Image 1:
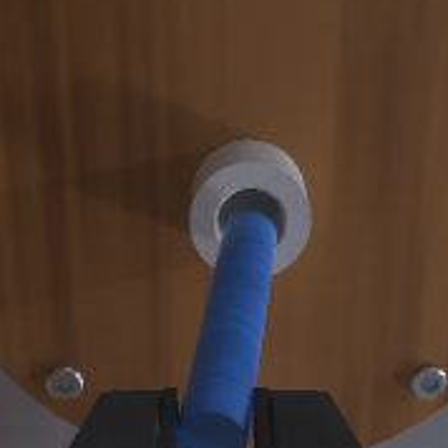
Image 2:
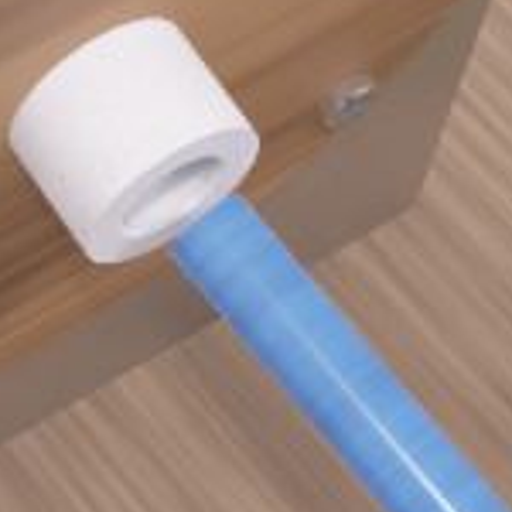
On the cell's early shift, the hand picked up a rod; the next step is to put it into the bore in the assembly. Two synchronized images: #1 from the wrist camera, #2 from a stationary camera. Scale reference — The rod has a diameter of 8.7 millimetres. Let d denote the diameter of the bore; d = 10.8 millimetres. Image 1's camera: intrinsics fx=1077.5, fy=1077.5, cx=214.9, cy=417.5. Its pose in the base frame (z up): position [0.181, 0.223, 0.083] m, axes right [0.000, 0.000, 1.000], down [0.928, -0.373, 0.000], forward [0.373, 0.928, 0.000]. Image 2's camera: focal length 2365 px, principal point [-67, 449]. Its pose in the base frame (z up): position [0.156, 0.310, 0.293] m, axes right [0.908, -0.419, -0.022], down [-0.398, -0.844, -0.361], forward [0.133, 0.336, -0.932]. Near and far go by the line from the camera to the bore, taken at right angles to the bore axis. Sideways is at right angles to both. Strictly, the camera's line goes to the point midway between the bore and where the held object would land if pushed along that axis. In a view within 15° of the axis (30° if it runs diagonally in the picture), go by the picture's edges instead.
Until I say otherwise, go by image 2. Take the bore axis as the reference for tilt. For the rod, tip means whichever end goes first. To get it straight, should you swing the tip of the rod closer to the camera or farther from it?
farther

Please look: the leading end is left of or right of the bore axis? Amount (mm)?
0.9 mm right

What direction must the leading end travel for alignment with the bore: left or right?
left

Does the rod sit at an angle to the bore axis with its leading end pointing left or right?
left

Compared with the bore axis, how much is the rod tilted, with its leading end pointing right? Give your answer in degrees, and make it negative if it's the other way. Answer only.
-4
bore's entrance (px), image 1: [250, 222]
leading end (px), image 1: [249, 236]
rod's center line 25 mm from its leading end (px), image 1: [235, 312]
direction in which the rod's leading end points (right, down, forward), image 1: [0.11, -0.57, 0.82]
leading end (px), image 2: [204, 223]
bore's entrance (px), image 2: [172, 197]
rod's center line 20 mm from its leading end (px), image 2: [338, 382]
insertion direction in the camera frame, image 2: [-0.52, -0.79, 0.32]
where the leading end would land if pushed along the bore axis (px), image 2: [181, 192]
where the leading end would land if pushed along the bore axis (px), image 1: [249, 228]
